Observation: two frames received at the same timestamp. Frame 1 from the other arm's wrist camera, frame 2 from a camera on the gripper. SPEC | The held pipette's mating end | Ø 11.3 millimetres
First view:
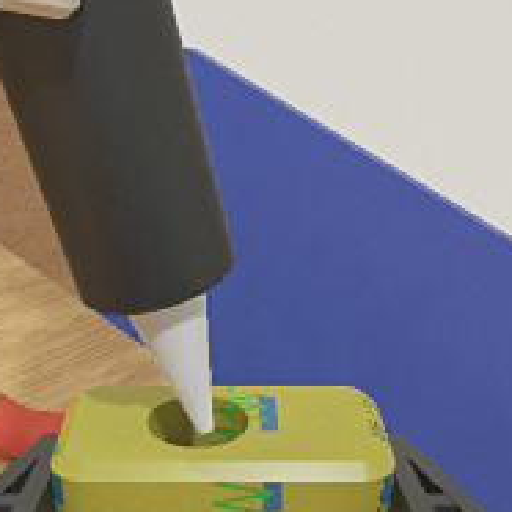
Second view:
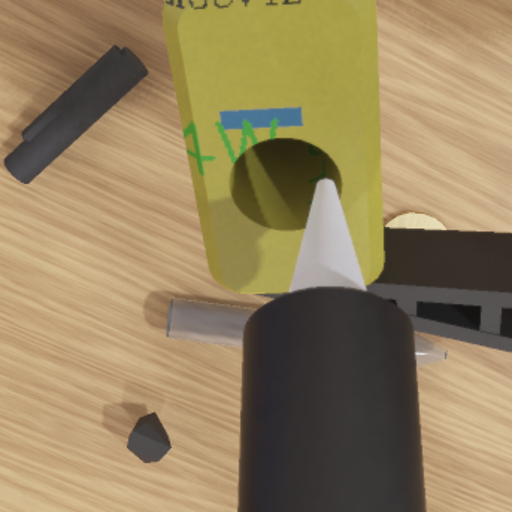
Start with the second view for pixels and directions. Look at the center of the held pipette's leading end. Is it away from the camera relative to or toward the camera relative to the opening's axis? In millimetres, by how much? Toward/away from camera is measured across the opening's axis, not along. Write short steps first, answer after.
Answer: The second view: tip at (325, 184), opening at (285, 186)
The first view: tip at (205, 429), opening at (198, 420)
Let g be the gap along the axis, d the offset away from the second view's camera, and s the offset to the right in the second view
s ≈ 5.1 mm
In the second view it looks -0.5 mm out along the axis: 0.58 g + 0.81 d - 0.03 s = -0.5
In the first view it looks -1.2 mm out along the axis: 0.86 g + 0.07 d - 0.51 s = -1.2
Solving: g = 1.8 mm, d = -1.7 mm
Answer: toward, 1.7 mm
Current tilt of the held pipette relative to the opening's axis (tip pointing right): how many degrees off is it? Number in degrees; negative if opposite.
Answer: -2
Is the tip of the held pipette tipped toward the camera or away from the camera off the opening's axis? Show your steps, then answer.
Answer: Tip at (325, 184)
30 mm back along its center line: (329, 388)
If it were straight, that would be at (323, 348)
The difference has a component of 45.6 px away from the camera
At about 6.35 px/mm, that's 45.6 / 6.35 = 7.2 mm
Its rear end leans asin(7.2 / 30) = 14° that way, so its tip points toward the camera
Answer: toward
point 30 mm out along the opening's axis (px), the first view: (194, 215)
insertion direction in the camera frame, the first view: [0.00, 0.85, 0.52]
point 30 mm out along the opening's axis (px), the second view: (276, 346)
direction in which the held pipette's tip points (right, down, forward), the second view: [-0.02, -0.86, 0.51]
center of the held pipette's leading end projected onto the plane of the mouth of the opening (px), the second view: (325, 176)
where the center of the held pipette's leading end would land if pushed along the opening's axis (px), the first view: (205, 440)
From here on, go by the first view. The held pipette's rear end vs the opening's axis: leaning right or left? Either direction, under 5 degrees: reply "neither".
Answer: left
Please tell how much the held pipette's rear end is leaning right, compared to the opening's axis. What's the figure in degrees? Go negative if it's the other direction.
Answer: -14
